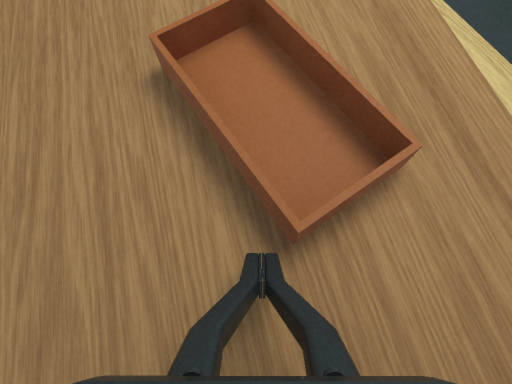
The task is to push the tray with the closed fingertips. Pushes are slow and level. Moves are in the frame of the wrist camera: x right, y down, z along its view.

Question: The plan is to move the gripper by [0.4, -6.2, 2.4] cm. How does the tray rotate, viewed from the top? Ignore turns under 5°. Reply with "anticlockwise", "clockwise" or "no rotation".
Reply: anticlockwise
